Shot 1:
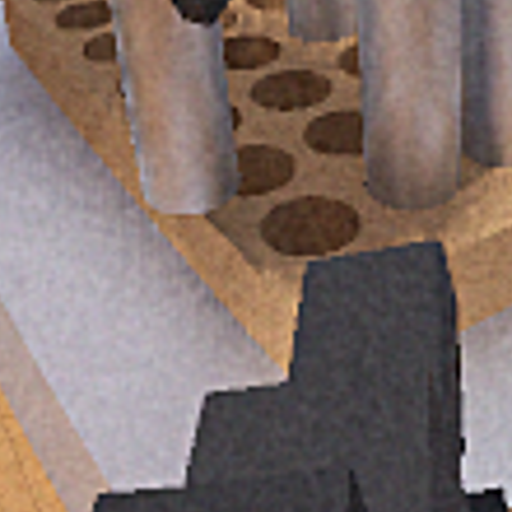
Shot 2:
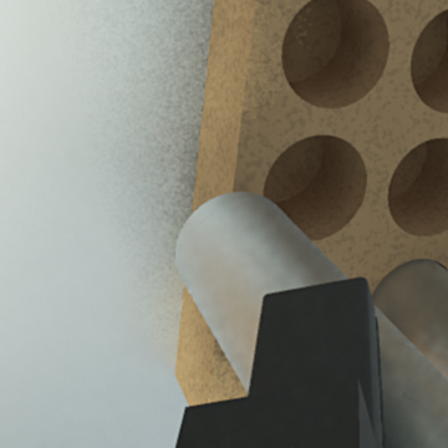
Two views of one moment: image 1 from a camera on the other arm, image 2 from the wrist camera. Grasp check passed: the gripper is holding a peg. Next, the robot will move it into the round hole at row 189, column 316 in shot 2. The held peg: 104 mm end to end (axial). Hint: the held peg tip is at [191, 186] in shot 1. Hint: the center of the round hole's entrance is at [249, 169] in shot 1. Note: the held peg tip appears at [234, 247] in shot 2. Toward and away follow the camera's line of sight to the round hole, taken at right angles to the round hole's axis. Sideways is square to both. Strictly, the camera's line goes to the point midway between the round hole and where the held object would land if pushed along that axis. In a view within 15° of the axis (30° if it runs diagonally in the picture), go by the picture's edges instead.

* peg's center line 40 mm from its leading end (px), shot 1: [167, 29]
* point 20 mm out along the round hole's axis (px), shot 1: [241, 98]
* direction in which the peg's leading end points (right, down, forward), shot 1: [0.02, 0.87, 0.49]
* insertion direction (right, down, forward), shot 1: [0.02, 0.87, 0.49]
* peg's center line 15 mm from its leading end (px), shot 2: [260, 282]
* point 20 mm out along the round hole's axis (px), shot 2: [359, 226]
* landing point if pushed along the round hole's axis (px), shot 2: [221, 231]
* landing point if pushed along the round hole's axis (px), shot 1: [195, 213]
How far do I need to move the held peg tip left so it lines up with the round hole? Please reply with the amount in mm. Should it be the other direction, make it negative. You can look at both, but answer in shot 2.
-19.5
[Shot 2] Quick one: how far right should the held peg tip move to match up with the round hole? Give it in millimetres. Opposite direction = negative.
19.5
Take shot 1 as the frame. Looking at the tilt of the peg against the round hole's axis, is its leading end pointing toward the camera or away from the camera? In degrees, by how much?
0°
